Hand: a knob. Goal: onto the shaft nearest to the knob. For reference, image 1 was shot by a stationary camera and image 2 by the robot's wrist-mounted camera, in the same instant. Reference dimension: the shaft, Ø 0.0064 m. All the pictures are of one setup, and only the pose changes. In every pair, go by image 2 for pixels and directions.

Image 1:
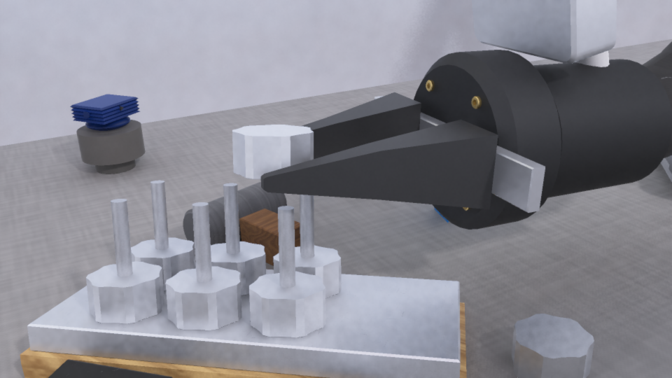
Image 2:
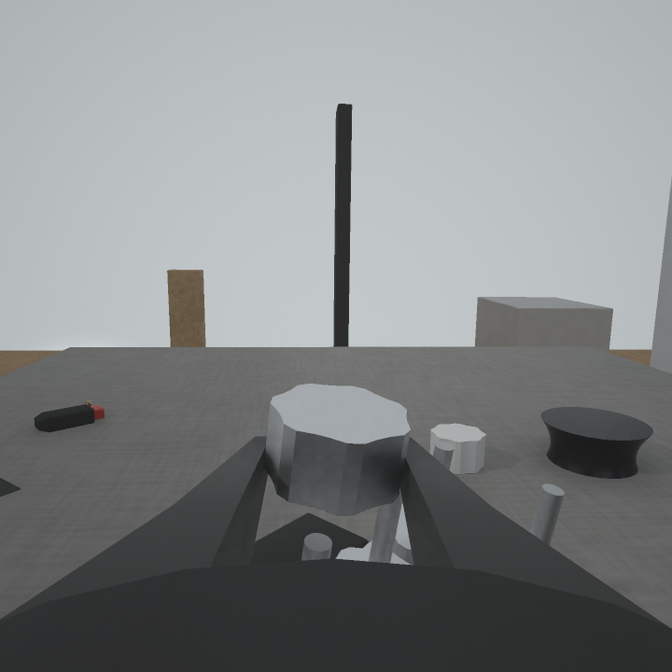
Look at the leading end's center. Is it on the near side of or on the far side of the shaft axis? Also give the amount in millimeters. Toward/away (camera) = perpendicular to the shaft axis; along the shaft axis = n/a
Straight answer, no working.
Far side, 4.1 mm
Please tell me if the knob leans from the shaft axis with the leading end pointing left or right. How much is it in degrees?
Right, 1 degree

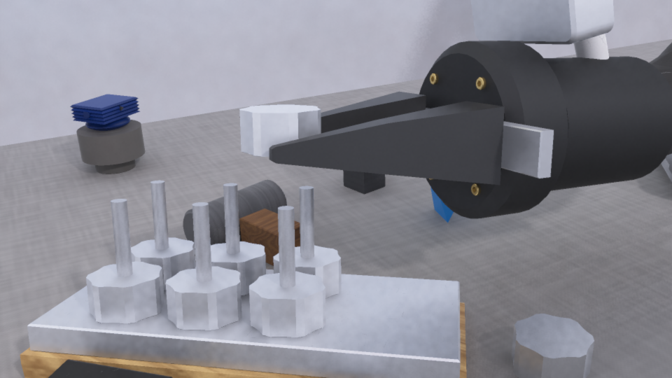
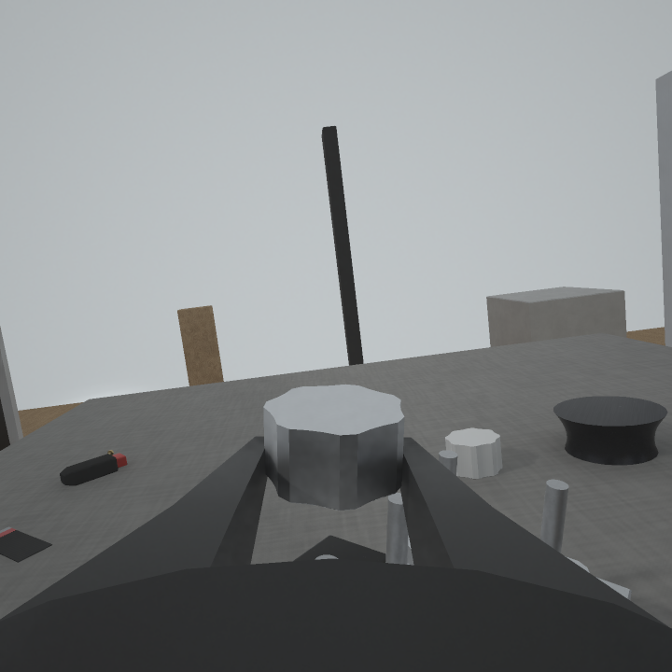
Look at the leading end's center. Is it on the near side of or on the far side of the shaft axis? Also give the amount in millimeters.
Far side, 0.5 mm
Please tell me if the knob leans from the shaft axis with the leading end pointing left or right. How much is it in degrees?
0 degrees

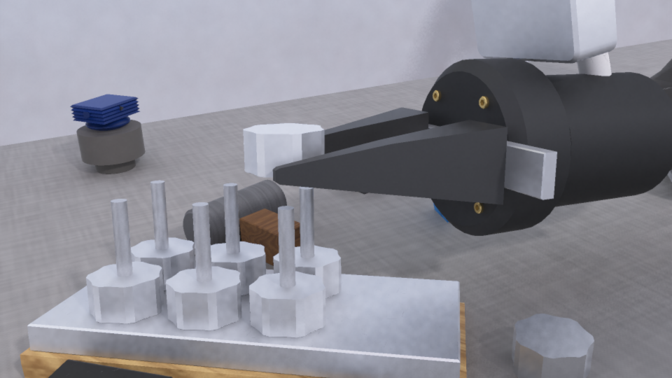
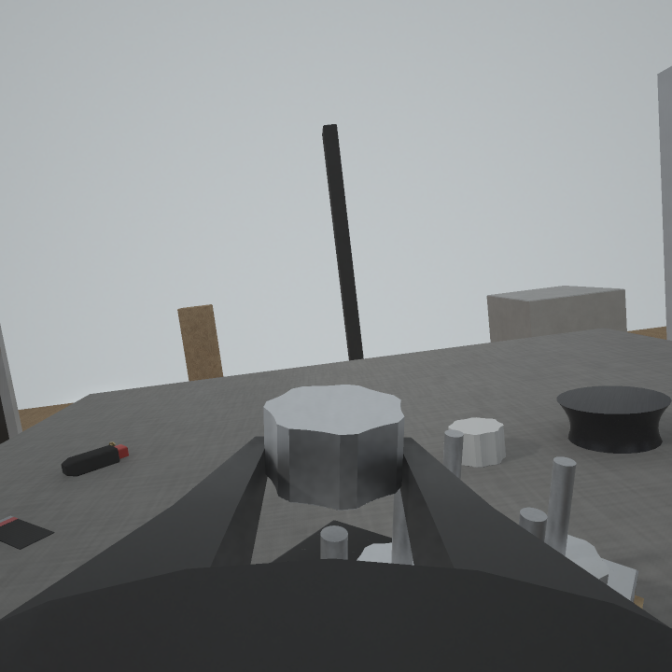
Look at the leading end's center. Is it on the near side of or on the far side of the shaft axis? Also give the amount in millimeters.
Near side, 0.1 mm
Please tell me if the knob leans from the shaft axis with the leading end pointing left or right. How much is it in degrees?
0 degrees

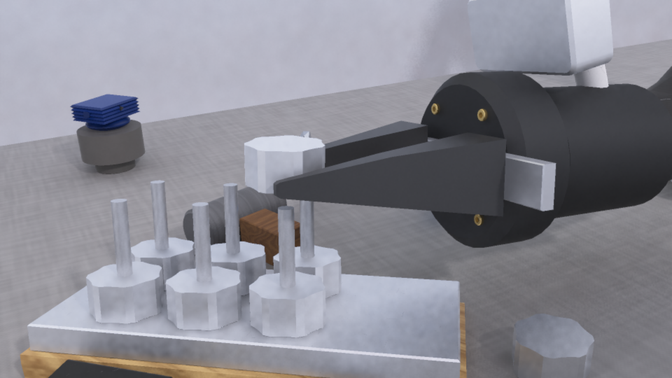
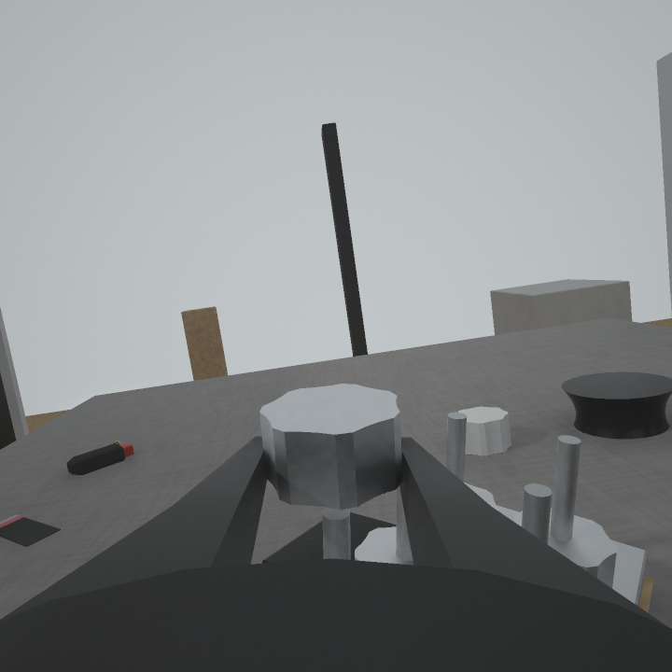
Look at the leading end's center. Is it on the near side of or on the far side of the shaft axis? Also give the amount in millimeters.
0.0 mm
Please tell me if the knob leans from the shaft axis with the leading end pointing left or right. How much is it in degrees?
Right, 3 degrees

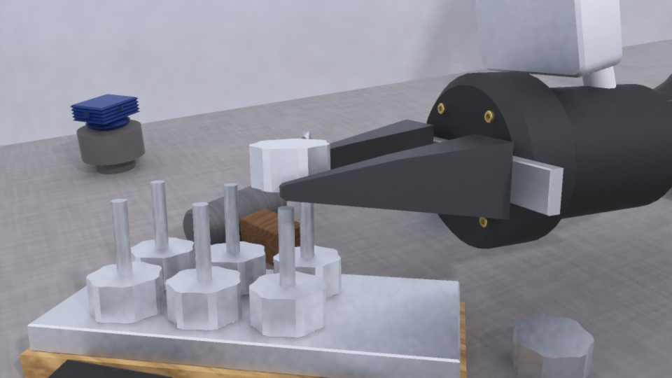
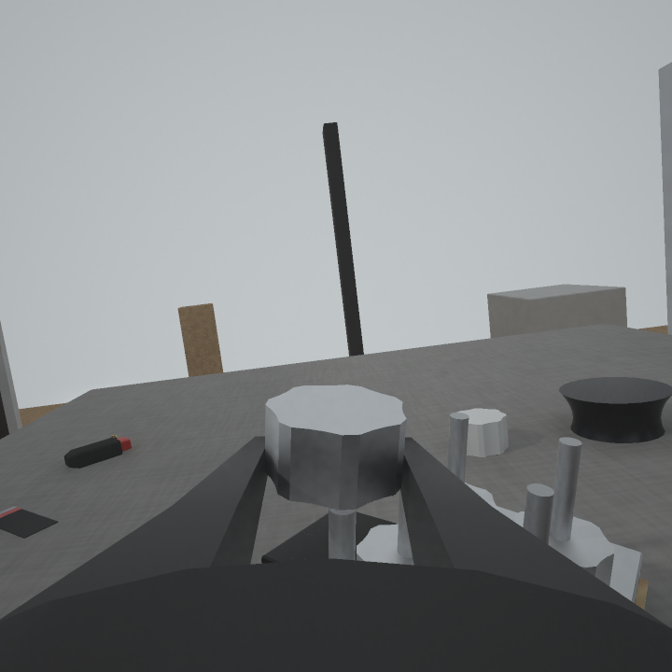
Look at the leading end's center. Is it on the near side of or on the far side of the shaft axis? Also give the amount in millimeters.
Near side, 1.8 mm
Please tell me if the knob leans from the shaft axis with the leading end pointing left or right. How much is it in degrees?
Left, 2 degrees

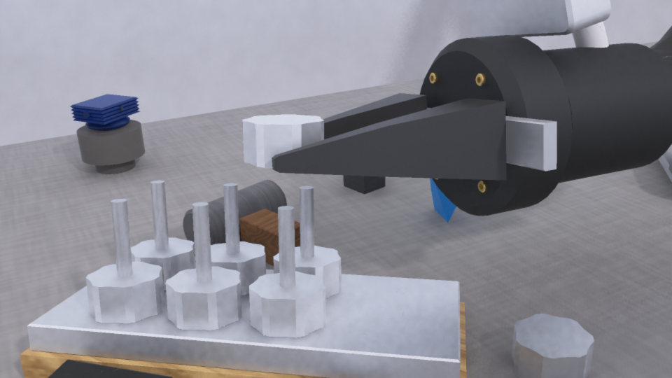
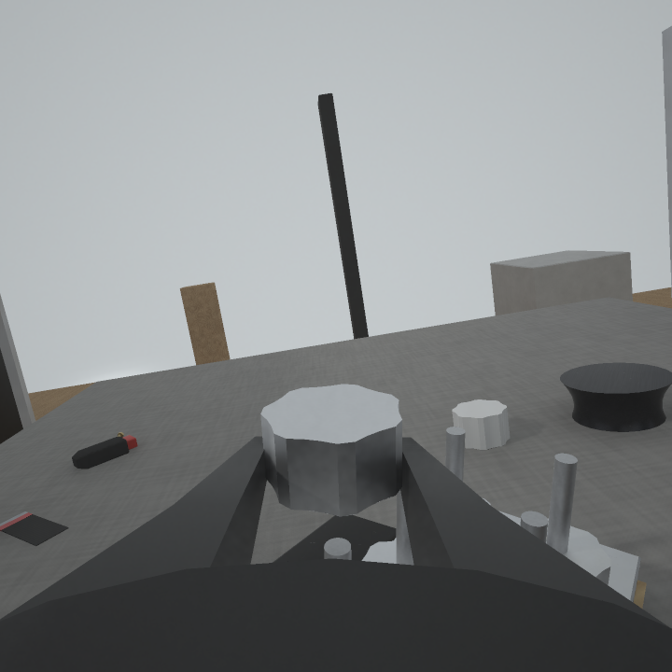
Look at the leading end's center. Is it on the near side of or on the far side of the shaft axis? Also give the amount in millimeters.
Far side, 0.1 mm
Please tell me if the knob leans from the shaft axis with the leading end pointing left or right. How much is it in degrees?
0 degrees
